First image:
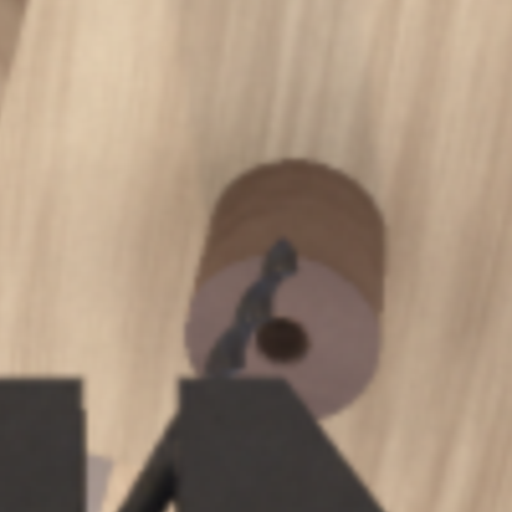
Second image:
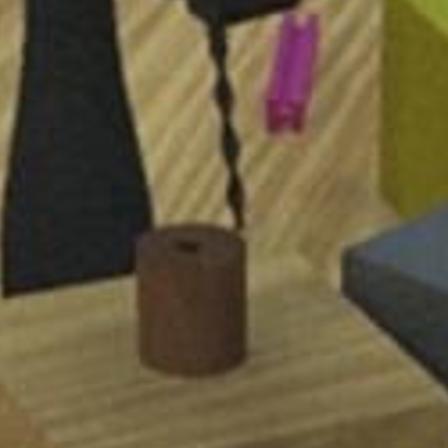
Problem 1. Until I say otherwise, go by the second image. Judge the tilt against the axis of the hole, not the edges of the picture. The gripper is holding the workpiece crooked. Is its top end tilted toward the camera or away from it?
away
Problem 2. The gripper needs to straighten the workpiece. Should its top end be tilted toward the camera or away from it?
toward
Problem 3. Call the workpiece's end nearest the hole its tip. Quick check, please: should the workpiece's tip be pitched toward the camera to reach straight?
No
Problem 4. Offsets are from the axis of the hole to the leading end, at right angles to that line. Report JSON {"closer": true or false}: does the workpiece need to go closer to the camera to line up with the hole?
{"closer": true}
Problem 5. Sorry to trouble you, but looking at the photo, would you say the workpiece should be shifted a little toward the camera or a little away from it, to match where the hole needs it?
toward
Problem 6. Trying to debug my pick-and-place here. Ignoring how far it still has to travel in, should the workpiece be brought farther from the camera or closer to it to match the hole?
Closer
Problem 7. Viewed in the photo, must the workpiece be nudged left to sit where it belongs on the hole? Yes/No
Yes
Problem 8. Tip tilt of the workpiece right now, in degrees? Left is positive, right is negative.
-6°
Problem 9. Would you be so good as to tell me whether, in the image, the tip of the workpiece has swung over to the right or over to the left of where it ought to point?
It has swung 6° over to the right.
